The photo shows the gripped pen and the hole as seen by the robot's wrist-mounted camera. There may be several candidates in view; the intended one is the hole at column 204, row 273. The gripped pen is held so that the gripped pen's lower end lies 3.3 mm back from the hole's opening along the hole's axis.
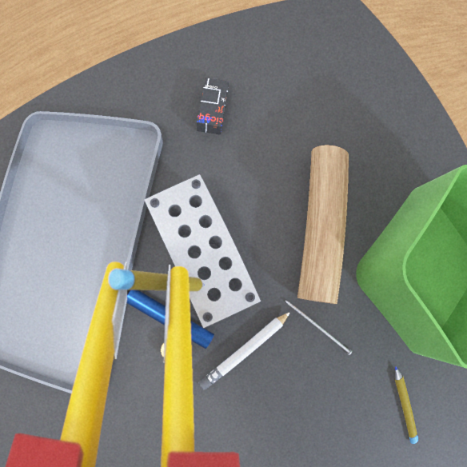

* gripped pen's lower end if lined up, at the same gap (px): [204, 272]
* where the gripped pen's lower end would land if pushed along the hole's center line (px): [204, 285]
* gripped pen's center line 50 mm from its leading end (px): [163, 282]
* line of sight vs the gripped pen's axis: 25°
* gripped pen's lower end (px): [204, 285]

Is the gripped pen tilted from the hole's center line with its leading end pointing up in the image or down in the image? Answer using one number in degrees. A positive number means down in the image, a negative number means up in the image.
1

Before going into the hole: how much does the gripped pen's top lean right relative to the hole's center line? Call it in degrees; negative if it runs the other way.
-26

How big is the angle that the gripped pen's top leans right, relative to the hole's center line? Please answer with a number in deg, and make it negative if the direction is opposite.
-26

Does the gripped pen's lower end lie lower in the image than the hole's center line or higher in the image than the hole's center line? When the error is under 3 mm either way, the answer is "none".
lower

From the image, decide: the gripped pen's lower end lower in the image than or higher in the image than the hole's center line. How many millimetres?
lower, 8 mm
